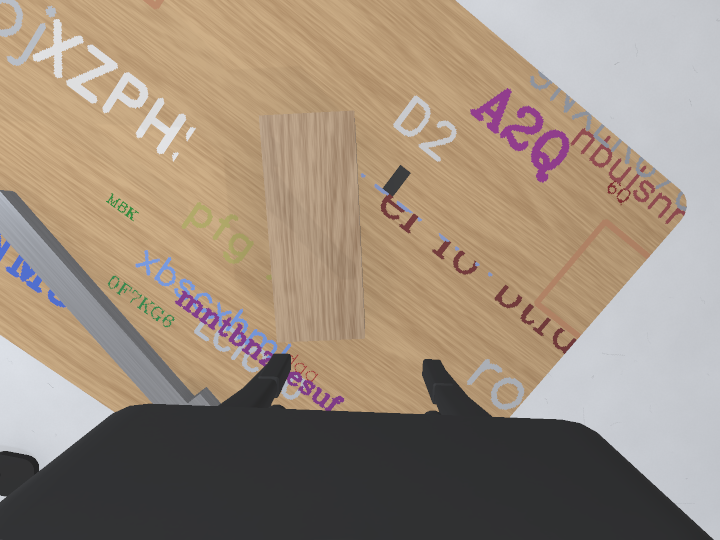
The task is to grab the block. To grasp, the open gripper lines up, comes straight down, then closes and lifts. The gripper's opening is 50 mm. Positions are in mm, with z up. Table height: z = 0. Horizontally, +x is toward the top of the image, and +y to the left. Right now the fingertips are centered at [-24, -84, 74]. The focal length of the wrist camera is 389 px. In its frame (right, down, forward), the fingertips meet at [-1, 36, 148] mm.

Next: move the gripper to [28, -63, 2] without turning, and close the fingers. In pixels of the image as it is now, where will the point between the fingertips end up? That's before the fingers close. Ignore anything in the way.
[320, 225]

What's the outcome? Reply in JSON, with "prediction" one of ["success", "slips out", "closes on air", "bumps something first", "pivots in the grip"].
{"prediction": "success"}

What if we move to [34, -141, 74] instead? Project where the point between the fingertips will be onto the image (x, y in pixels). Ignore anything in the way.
[515, 212]

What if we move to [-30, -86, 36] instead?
[361, 348]

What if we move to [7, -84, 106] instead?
[354, 304]

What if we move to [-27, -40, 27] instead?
[270, 335]
